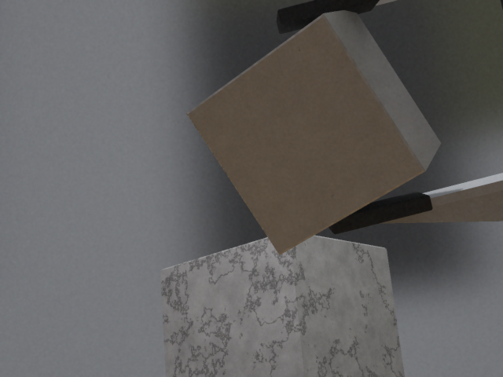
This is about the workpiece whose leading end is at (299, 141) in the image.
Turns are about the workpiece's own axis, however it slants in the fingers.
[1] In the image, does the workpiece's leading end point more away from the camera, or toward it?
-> Toward

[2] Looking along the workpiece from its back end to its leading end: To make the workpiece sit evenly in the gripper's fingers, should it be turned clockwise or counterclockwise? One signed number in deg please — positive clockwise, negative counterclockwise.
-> -18

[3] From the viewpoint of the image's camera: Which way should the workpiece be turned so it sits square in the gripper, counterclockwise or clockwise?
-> Clockwise
